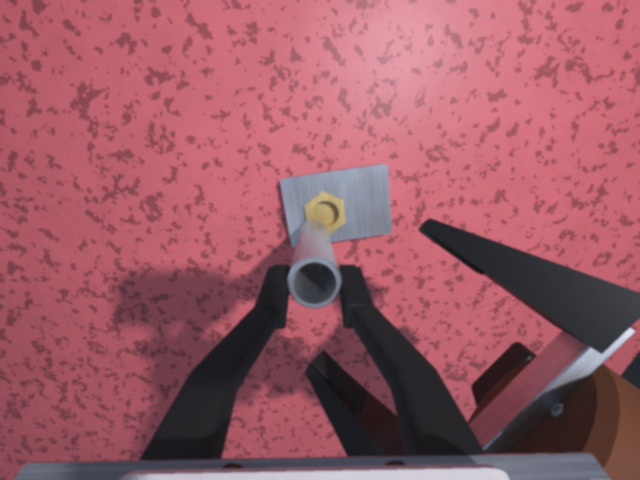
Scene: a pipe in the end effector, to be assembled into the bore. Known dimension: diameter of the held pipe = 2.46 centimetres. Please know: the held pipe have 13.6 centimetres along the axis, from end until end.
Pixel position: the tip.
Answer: (313, 232)

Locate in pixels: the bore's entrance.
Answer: (325, 214)

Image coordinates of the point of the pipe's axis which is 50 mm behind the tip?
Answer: (313, 243)

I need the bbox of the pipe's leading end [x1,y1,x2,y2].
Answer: [300, 219, 327, 245]

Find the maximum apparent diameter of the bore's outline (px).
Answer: 27 px

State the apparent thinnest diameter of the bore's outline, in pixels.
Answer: 26 px

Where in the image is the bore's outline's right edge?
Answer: (338, 213)

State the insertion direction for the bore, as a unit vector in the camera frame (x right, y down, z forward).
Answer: [-0.02, -0.30, 0.95]

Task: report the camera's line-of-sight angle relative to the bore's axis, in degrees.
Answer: 14°

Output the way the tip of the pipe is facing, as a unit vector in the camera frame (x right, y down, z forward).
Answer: [-0.03, -0.18, 0.98]

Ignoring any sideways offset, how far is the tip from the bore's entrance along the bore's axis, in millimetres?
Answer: Hard to tell from nearly end-on: roughly 0 to 13 mm. A side view would help.

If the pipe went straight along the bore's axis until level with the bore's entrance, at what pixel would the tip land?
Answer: (313, 230)

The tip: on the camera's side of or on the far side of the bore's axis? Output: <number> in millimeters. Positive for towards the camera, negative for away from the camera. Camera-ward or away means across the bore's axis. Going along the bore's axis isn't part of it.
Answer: -15

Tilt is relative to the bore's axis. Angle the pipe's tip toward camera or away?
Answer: toward

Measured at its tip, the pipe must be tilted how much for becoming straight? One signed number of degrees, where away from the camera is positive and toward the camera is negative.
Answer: -7°

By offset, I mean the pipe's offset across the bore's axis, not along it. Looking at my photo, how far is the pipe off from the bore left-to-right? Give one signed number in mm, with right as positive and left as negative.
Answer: -12 mm

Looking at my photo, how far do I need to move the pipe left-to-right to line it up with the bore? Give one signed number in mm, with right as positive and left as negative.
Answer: +12 mm

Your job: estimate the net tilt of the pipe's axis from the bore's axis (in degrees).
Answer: 7°
